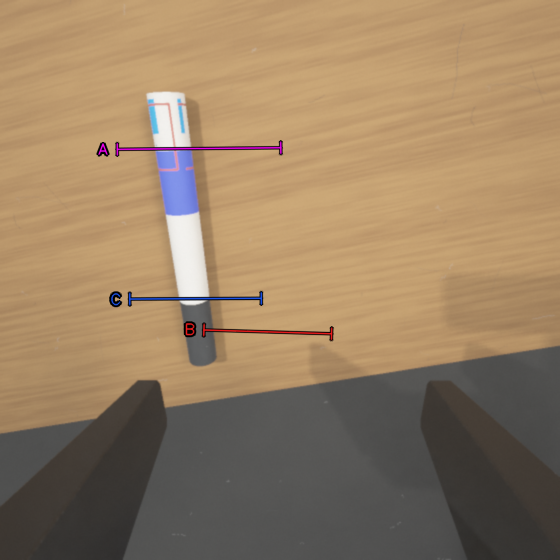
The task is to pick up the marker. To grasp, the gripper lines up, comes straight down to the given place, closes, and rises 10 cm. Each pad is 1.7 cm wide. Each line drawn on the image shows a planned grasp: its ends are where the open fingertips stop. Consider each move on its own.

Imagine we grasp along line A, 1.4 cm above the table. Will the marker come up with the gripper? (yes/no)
no

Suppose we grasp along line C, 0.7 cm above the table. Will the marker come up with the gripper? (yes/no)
yes
